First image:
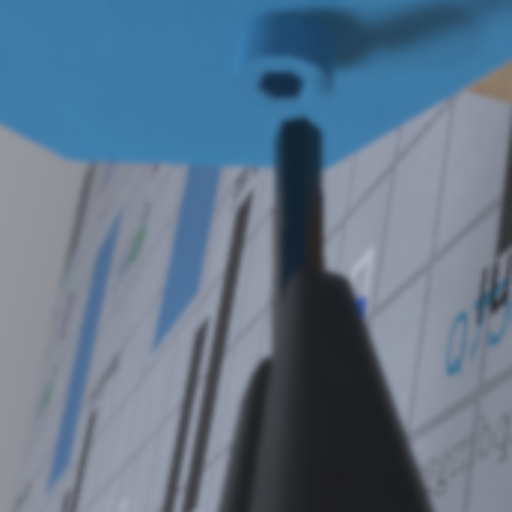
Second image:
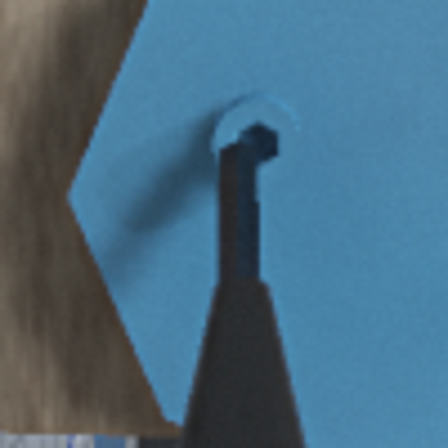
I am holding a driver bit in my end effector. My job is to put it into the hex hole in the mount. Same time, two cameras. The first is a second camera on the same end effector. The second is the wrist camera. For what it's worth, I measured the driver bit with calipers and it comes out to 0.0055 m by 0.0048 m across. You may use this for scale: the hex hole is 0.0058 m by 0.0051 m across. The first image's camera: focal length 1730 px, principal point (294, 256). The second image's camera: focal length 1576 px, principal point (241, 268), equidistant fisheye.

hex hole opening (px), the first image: (283, 87)
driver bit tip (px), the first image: (298, 133)
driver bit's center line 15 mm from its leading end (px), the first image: (298, 211)
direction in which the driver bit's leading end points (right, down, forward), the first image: [0.00, -0.61, 0.79]
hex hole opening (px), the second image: (257, 144)
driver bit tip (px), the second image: (238, 156)
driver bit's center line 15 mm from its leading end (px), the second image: (238, 227)
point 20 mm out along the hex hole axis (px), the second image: (257, 178)
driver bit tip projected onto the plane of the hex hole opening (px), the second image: (239, 147)
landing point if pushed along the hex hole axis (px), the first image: (303, 90)
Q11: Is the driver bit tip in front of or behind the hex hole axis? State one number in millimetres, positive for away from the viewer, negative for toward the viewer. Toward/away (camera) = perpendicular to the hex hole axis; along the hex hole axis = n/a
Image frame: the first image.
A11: +0.2
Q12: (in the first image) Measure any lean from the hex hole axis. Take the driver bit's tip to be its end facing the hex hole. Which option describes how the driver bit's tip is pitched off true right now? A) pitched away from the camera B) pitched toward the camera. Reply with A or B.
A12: A
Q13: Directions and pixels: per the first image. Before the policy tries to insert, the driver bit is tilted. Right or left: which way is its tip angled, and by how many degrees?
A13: Left, 4 degrees
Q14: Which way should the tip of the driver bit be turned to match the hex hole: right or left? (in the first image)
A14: Right
